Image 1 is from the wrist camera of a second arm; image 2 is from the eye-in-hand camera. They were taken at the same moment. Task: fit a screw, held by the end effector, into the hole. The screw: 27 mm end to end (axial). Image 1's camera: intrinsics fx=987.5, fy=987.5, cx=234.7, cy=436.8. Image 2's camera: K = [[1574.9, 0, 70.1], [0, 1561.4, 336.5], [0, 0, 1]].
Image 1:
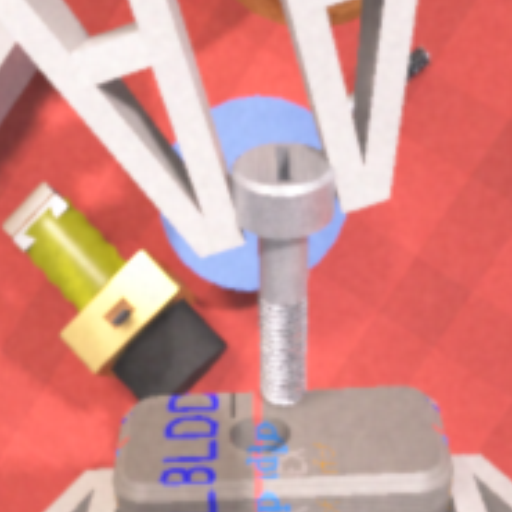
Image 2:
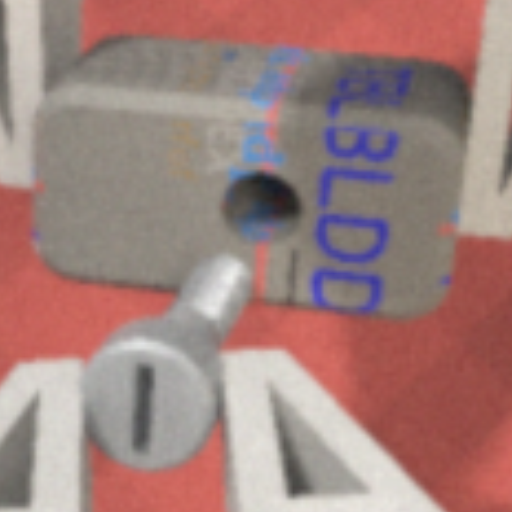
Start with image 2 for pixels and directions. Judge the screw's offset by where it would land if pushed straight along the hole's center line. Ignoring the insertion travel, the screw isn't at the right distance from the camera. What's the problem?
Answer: It's too far from the camera.
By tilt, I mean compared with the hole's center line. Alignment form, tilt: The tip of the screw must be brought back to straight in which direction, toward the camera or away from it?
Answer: The tip must be brought back 5° toward the camera.
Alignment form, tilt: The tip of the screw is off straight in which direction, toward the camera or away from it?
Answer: The tip is off straight by 5° away from the camera.
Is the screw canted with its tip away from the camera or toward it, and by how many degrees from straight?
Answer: Tip away from the camera, 5°
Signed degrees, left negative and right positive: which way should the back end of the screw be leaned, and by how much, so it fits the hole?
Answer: +3°
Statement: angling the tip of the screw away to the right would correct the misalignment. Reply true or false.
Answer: false
